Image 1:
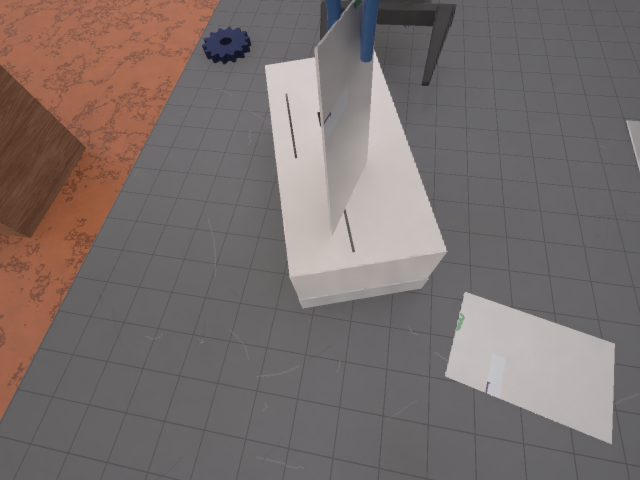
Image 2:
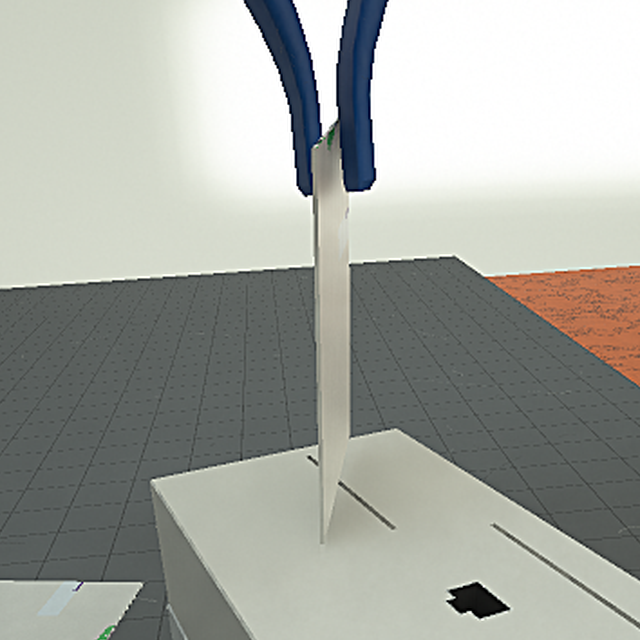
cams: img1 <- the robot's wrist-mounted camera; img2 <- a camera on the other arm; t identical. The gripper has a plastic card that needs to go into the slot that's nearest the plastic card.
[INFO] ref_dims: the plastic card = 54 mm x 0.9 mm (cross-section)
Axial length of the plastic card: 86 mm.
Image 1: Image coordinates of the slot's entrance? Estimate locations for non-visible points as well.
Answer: (343, 205)
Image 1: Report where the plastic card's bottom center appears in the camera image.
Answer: (350, 195)
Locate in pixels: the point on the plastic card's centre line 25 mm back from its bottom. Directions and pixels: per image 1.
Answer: (350, 159)
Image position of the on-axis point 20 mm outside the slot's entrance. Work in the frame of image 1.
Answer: (343, 183)
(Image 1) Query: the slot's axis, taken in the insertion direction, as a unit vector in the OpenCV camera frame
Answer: [0.06, 0.43, 0.90]
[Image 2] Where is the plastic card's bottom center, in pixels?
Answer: (336, 484)
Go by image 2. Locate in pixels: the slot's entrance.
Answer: (346, 488)
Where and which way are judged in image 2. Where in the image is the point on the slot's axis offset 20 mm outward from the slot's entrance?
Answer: (342, 416)
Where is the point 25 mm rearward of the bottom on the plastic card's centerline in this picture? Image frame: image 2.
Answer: (335, 395)
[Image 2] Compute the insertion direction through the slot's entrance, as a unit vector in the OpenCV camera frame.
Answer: [0.05, 0.92, 0.39]
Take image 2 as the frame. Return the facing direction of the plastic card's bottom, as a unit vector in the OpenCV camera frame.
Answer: [0.00, 0.86, 0.50]
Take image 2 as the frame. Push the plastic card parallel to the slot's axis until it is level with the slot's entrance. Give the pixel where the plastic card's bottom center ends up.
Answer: (337, 496)
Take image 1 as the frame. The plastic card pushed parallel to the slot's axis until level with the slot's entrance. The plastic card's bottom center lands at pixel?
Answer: (350, 199)
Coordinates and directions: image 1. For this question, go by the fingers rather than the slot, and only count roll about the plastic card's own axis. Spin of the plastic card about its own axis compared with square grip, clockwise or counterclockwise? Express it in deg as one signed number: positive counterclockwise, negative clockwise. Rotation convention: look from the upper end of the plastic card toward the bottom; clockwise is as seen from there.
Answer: -19.8
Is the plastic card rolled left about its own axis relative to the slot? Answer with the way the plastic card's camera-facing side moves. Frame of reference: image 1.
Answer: Yes
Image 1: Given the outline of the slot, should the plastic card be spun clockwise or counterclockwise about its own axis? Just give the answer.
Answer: Counterclockwise
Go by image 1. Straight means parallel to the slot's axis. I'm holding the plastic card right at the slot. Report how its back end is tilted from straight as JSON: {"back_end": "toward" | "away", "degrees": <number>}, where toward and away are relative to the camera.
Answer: {"back_end": "away", "degrees": 7.7}
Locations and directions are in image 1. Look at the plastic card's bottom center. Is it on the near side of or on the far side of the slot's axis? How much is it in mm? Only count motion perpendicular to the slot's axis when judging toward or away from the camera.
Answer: 4.1 mm to the far side
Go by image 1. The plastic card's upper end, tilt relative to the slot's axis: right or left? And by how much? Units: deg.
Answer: 1.4 degrees left
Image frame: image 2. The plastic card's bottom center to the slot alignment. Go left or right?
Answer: Right
